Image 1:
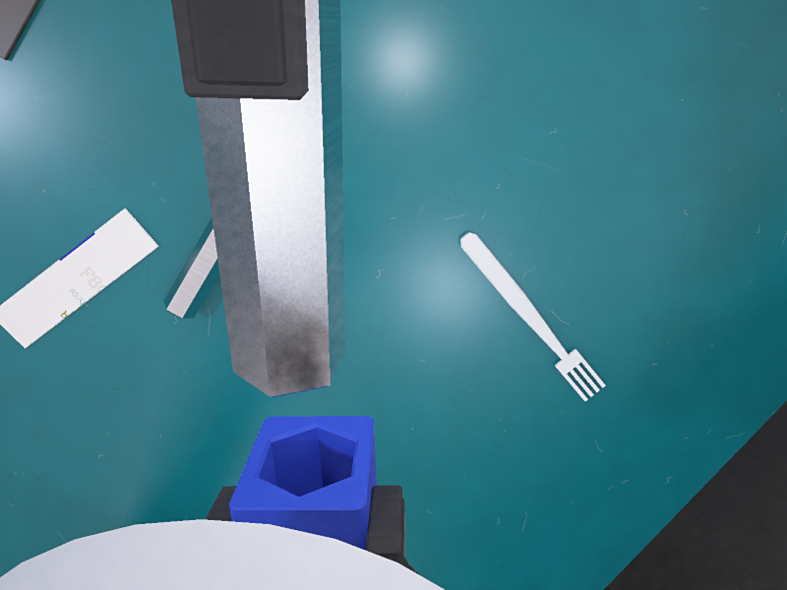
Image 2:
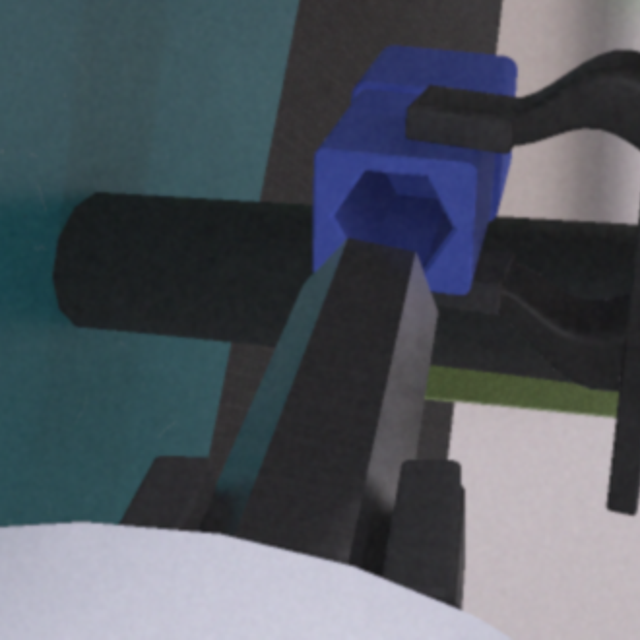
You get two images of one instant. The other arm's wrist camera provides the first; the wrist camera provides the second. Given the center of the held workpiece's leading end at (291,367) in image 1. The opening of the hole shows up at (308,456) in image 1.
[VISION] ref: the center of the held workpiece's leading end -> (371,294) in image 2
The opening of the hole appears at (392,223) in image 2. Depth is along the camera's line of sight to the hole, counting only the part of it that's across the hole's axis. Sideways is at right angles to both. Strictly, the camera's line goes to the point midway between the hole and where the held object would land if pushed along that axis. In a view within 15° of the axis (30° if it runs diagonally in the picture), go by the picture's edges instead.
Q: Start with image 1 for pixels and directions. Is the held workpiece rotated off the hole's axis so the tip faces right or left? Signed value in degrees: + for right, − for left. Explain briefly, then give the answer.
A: Tip at (291,367)
30 mm back along its center line: (280,216)
If it were straight, that would be at (273,211)
The difference has a component of 6.3 px right
At about 6.16 px/mm, that's 6.3 / 6.16 = 1.0 mm
Its tail end leans asin(1.0 / 30) = 2° that way, so its tip points left
Answer: -2
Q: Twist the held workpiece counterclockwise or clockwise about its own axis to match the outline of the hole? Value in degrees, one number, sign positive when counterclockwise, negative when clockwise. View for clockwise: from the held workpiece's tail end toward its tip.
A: 9
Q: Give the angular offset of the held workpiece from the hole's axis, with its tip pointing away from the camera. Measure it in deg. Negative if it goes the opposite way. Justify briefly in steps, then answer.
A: If it were straight, the held workpiece would be seen about 61° from end-on
It's seen about 55° from end-on
Its tail end leans 61 - 55 = 6° towards the camera, so its tip points away from the camera
Answer: 6
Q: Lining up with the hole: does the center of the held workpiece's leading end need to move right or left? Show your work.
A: Tip at (291,367), hole at (308,456)
Gap along the axis ≈ 22.3 mm
Pushed straight in, it lands at (302,461)
Its miss has a component of 7.1 px left
Scale that way ≈ 4.92 px/mm
Offset = 7.1 / 4.92 = 1.4 mm
Answer: Right
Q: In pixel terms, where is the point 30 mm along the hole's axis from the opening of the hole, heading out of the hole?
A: (294,327)
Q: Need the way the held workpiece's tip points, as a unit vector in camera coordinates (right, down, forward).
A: [-0.03, 0.88, 0.47]
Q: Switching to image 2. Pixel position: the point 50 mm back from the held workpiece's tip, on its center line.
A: (310,506)
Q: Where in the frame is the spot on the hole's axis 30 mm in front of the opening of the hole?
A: (350,312)
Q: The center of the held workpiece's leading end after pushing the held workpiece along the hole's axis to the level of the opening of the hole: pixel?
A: (400,230)
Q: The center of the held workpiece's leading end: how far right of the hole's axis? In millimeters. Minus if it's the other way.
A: 1.8
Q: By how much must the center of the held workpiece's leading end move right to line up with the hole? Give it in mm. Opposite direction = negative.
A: -1.8
